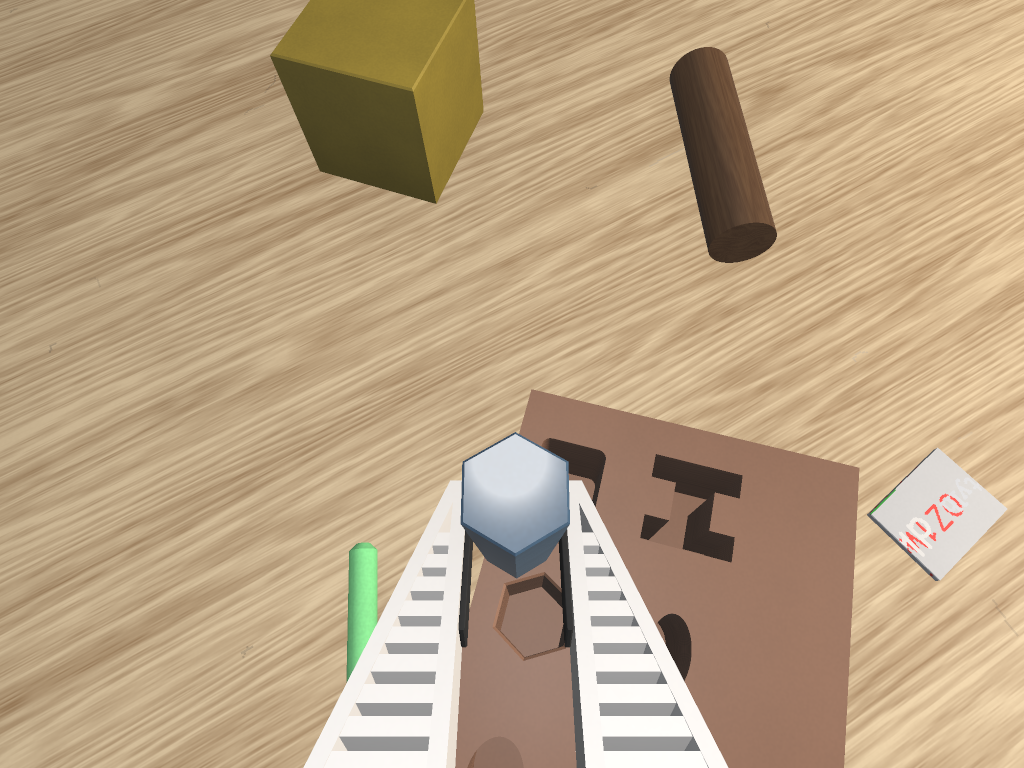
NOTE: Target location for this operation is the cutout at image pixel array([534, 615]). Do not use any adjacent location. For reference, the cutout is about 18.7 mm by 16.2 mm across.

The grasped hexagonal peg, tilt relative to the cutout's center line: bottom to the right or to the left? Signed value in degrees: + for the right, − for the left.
-1
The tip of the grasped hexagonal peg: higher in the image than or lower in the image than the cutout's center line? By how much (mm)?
Higher, 16 mm
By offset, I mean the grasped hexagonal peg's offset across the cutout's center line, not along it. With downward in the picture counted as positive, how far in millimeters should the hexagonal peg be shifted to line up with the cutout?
+16 mm
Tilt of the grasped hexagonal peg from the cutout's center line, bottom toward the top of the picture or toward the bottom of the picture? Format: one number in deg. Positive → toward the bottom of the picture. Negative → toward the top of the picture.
-4
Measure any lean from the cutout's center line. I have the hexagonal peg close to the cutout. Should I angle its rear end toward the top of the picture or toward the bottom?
Top
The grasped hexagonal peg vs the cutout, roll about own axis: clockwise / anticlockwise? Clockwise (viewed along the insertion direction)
Anticlockwise
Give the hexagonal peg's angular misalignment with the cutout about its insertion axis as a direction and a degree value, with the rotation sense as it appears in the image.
anticlockwise 15 deg
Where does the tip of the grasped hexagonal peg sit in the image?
(516,543)
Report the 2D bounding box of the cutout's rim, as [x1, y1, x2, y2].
[496, 576, 571, 656]
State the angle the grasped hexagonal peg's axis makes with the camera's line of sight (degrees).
5°
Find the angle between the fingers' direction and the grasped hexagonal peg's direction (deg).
63°
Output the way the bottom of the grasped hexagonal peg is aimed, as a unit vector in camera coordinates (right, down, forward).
[0.00, 0.34, 0.94]
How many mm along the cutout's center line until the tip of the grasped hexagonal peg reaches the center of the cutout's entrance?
Can't tell exactly when looking along the axis: probably 0 to 6 mm. A side view would help.
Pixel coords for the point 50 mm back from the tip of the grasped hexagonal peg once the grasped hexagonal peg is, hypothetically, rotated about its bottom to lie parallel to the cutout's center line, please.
(511,493)
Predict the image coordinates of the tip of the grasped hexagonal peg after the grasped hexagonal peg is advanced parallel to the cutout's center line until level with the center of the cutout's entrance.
(516,545)
